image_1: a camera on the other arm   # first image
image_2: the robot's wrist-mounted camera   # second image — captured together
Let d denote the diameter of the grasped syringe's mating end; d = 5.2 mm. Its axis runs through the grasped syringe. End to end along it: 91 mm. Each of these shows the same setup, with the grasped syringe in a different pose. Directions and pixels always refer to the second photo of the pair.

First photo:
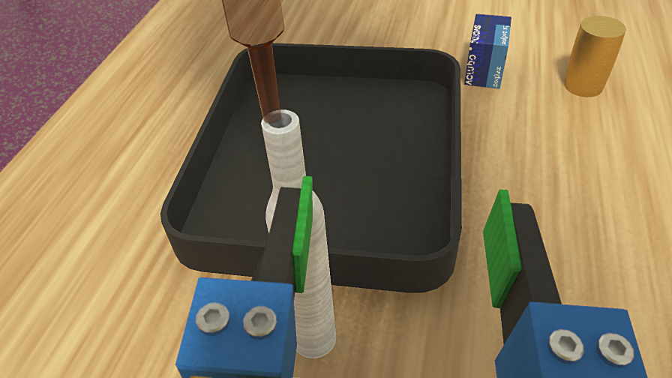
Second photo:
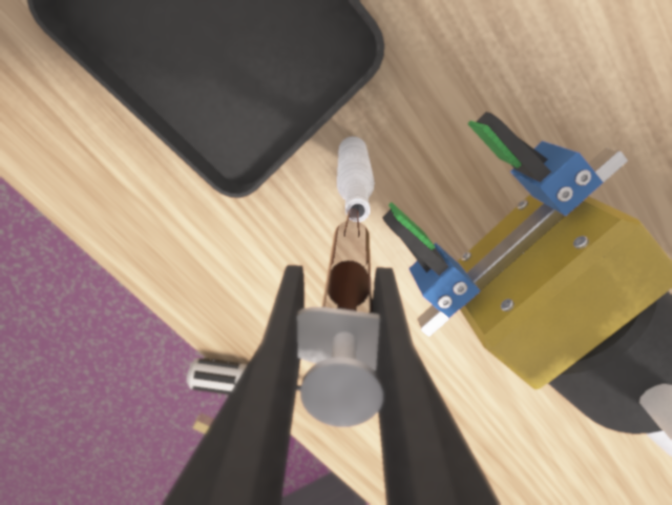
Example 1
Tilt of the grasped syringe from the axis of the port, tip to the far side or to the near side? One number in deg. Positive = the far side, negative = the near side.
1
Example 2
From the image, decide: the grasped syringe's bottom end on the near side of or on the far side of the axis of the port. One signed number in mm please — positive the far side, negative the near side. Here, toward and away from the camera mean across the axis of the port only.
0.9
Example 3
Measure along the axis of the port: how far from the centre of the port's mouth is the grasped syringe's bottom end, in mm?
0.2 mm

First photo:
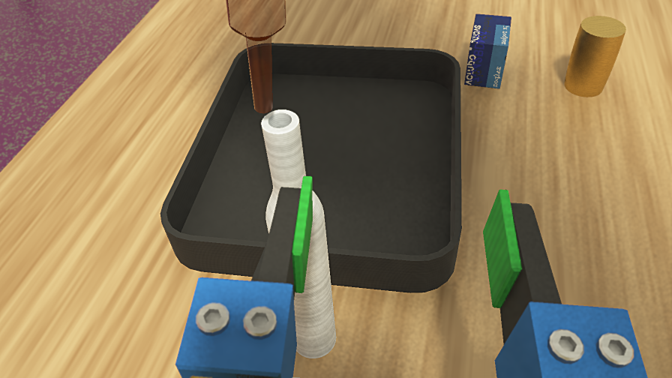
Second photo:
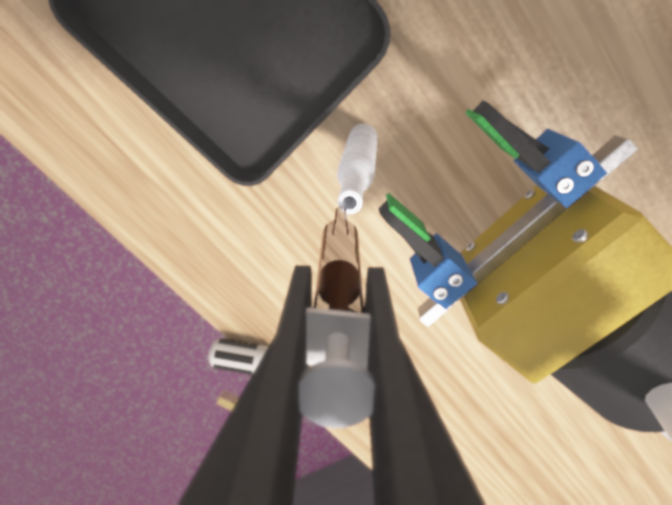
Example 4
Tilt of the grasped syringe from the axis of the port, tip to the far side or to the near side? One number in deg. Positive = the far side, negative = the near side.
4
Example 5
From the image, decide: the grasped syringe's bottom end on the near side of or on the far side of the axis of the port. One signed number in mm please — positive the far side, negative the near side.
2.7
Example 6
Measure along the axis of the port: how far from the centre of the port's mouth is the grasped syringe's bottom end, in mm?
3.2 mm

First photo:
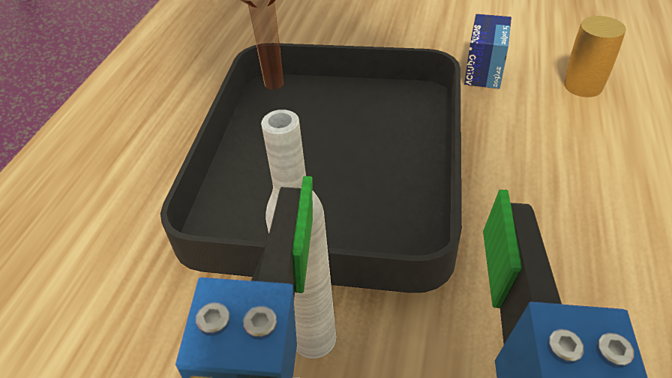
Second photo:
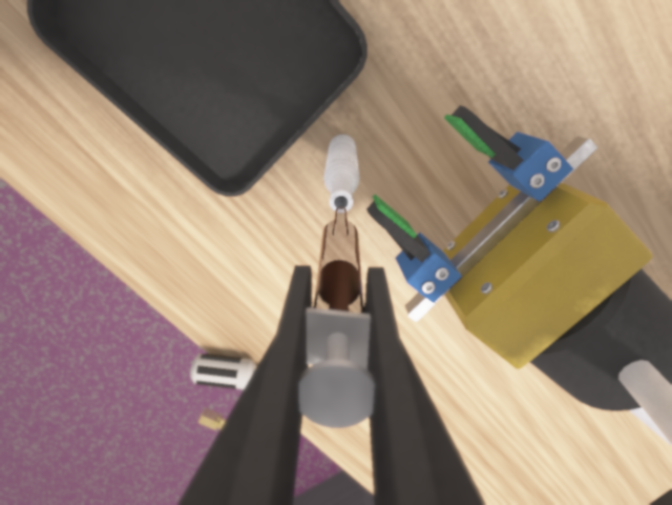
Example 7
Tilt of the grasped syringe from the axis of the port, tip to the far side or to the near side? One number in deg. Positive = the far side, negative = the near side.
0
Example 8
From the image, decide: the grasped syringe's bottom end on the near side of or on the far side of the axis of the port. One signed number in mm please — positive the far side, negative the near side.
0.0
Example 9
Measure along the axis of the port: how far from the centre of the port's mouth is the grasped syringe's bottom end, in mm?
10.3 mm

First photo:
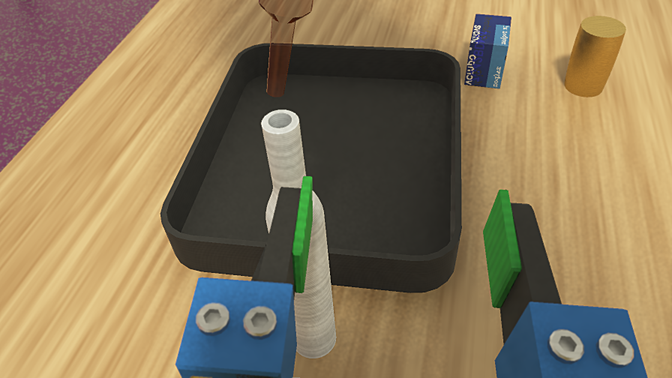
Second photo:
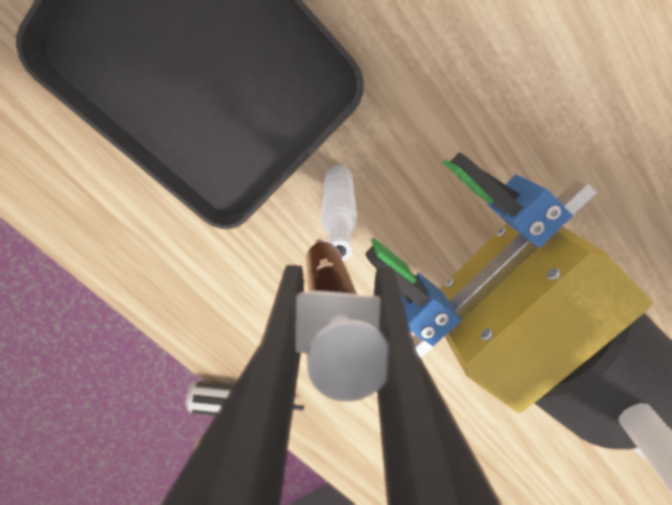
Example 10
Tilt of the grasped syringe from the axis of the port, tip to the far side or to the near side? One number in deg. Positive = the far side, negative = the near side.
12
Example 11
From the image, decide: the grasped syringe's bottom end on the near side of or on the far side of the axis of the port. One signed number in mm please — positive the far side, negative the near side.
-3.4
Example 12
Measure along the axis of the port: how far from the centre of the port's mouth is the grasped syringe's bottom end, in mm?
2.1 mm

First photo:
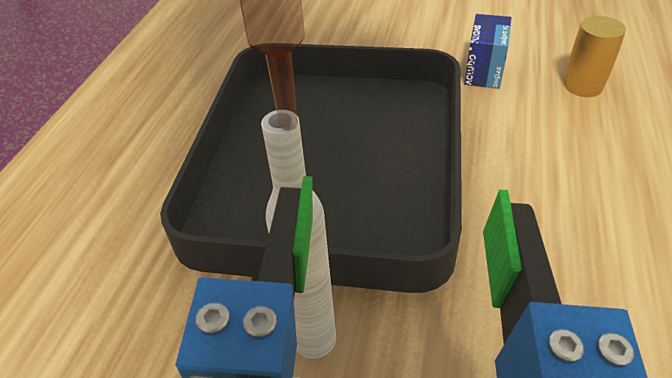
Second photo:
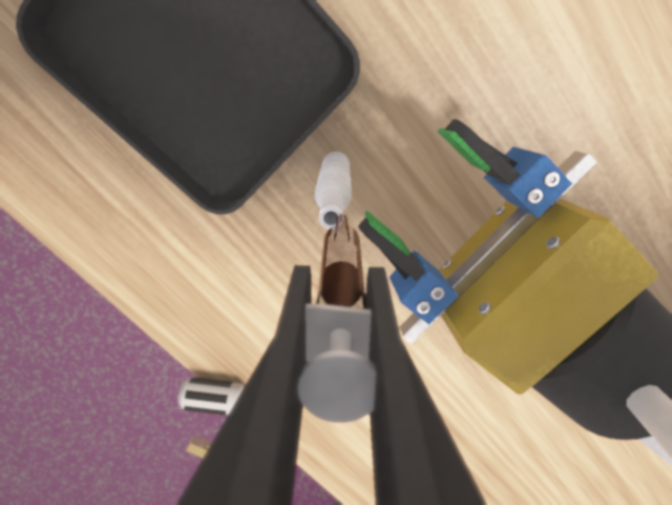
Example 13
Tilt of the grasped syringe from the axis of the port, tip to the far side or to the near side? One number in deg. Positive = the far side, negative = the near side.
0
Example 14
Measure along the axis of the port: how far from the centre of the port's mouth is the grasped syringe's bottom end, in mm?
1.4 mm
